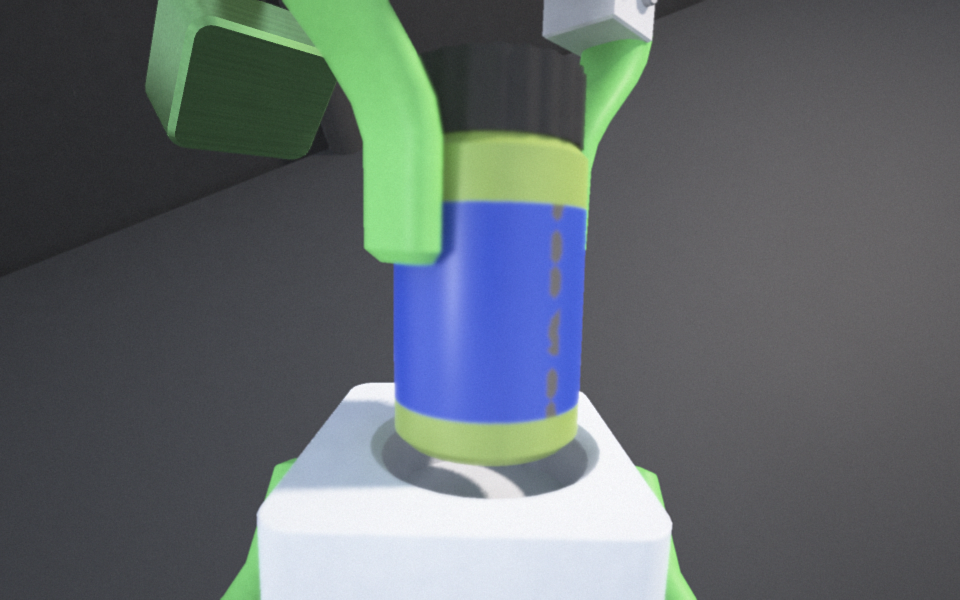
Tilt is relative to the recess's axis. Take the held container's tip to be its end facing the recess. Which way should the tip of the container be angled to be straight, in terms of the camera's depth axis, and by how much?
Away from the camera, 2.4°
